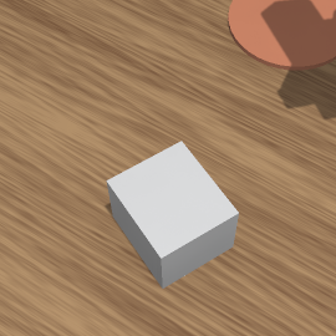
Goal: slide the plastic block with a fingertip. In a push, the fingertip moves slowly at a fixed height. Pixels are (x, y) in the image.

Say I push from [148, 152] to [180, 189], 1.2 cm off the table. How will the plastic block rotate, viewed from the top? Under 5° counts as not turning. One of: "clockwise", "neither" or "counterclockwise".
clockwise
